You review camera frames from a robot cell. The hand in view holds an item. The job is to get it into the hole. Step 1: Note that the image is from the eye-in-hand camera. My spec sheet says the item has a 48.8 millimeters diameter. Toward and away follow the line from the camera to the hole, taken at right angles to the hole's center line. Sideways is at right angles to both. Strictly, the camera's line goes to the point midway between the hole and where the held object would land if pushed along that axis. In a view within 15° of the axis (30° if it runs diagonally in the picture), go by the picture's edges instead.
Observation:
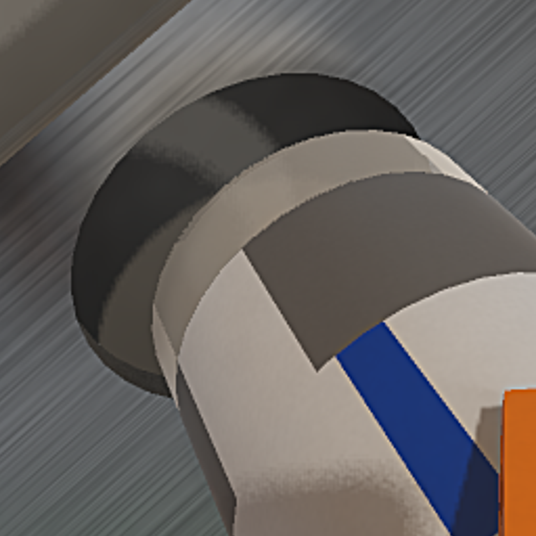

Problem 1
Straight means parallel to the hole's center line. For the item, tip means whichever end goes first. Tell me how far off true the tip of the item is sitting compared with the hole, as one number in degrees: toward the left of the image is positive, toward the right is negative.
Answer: -2°
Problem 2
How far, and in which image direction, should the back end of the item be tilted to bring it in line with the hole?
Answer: 2° to the right
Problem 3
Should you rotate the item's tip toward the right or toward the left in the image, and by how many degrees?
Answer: Toward the left, 2°
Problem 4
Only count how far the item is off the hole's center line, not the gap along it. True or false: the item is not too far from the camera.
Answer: False
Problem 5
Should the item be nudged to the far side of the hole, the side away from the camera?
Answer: No
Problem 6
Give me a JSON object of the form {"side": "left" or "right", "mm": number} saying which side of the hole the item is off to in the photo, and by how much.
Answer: {"side": "right", "mm": 3.5}
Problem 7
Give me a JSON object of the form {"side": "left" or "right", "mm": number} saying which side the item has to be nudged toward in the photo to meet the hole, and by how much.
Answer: {"side": "left", "mm": 3.5}
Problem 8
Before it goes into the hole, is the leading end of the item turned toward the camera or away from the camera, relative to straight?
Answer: away
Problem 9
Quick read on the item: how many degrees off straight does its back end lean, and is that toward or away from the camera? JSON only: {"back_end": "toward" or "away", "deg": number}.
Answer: {"back_end": "toward", "deg": 2}
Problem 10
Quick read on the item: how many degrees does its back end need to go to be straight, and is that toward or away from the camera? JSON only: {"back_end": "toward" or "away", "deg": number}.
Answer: {"back_end": "away", "deg": 2}
